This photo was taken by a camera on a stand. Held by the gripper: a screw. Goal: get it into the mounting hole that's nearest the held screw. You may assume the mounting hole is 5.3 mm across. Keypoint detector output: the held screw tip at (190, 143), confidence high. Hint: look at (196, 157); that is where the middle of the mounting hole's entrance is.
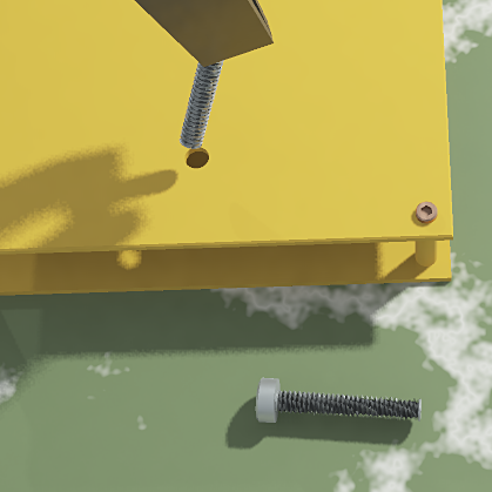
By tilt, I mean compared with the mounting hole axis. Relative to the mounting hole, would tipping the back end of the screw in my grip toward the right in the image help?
No
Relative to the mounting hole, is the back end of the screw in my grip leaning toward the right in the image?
Yes
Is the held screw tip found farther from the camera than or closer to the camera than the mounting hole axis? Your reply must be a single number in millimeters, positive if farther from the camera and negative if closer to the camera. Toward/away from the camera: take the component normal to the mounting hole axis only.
-0.6
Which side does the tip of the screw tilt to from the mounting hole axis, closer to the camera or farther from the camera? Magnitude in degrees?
21° closer
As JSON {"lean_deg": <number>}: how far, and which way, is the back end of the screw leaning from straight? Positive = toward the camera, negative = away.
{"lean_deg": -21}
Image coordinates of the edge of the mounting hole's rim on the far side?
(193, 147)
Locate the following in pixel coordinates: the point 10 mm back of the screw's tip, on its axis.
(200, 103)
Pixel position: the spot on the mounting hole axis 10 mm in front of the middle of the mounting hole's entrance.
(189, 134)
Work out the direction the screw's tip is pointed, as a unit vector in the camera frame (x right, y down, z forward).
[-0.31, 0.75, 0.59]
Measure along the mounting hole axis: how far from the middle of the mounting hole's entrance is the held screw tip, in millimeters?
7.5 mm
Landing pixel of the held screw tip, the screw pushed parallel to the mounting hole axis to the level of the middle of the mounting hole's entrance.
(196, 160)
